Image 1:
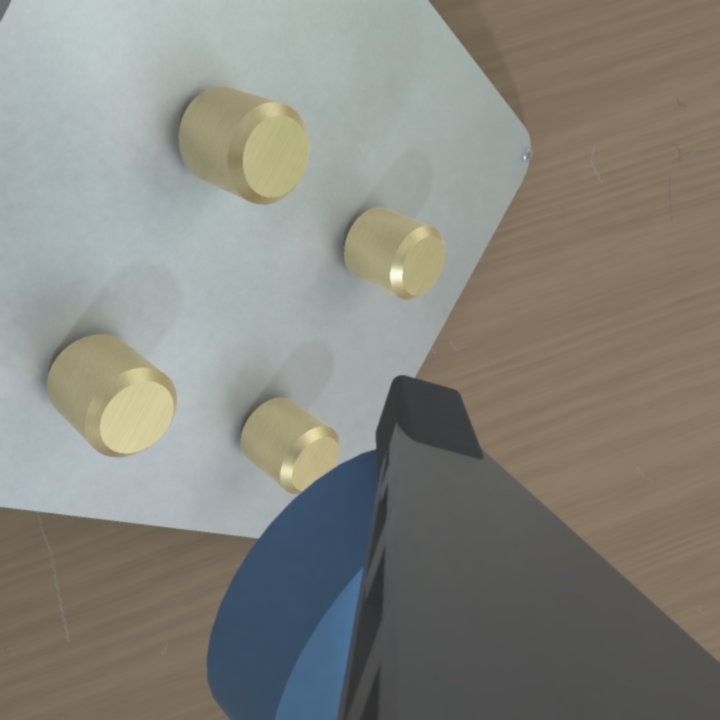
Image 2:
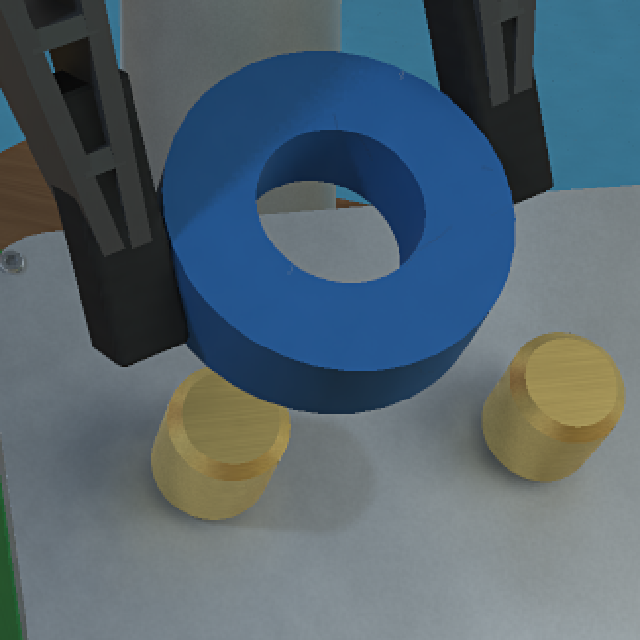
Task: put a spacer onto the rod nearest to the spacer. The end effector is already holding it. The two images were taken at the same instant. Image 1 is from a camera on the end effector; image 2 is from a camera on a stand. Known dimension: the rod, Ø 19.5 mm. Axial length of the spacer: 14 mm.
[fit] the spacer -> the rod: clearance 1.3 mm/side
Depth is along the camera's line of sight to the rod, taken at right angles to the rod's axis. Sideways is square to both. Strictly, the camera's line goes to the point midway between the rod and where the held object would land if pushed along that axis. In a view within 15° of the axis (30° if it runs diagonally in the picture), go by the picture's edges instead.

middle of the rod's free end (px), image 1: (138, 417)
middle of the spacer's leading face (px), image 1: (340, 584)
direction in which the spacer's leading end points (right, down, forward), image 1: [-0.68, -0.40, 0.62]
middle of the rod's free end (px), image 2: (231, 417)
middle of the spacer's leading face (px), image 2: (318, 253)
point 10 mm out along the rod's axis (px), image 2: (242, 391)
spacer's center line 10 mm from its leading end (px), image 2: (334, 218)
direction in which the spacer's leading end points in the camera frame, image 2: [-0.19, 0.51, 0.84]
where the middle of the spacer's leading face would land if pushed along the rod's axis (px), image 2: (241, 420)
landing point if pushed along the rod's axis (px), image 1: (145, 411)
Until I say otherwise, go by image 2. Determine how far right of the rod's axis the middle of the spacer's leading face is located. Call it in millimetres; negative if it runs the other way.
1.7
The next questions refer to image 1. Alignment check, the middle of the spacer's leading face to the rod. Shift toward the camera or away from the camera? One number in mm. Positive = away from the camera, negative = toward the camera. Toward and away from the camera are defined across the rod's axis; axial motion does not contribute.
-0.2
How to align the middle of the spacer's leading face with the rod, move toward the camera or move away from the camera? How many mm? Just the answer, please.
toward, 0.2 mm
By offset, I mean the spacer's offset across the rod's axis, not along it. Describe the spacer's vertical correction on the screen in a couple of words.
Move it down
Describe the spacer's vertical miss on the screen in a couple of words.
Too far up
